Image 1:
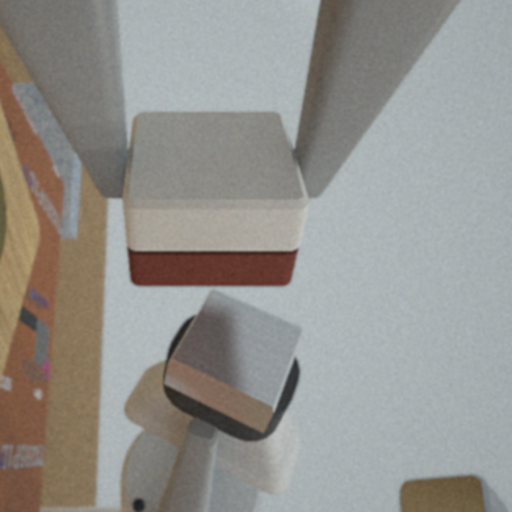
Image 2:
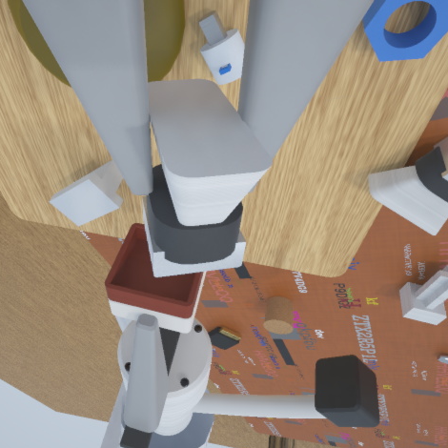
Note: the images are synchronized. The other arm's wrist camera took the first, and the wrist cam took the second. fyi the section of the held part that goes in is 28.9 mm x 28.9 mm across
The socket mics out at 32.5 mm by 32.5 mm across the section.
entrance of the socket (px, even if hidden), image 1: x=207, y=231
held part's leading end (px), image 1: x=240, y=342
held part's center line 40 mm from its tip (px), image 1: x=215, y=414
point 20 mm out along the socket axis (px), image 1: x=204, y=285
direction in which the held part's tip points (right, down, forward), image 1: [0.12, -0.71, -0.70]
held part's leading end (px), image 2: x=188, y=243
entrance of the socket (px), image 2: x=159, y=260
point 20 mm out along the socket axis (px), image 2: x=157, y=229
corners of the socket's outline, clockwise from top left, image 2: x=136, y=226, x=204, y=240, x=187, y=301, x=110, y=282
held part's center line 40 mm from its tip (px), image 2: x=194, y=141
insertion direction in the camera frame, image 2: [0.01, 0.67, 0.74]
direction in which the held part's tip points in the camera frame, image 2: [0.00, 0.76, 0.65]
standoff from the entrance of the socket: 27 mm
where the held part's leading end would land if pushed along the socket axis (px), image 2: x=187, y=285
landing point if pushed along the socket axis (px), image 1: x=250, y=273
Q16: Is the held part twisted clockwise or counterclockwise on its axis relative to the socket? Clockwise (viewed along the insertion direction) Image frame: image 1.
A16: counterclockwise
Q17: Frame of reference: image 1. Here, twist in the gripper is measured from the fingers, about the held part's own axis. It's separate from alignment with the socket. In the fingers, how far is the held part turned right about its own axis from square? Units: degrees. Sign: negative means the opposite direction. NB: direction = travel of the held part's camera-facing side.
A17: -9
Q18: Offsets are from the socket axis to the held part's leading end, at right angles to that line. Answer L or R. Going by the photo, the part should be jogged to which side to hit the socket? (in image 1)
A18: L
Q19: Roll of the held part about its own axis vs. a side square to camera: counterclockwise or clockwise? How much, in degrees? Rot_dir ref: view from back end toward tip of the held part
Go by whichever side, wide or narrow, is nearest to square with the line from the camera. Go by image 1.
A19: counterclockwise, 5°
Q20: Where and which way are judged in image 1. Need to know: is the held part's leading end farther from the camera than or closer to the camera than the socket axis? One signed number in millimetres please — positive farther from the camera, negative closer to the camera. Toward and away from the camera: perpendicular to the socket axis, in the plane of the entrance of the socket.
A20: -13
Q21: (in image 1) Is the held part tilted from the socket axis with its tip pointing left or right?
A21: right
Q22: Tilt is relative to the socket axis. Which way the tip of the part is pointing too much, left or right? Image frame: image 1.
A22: It points too much to the right.
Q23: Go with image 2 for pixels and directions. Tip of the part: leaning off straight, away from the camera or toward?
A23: Toward
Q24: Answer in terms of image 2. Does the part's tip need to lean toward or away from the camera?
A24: It needs to lean away from the camera.
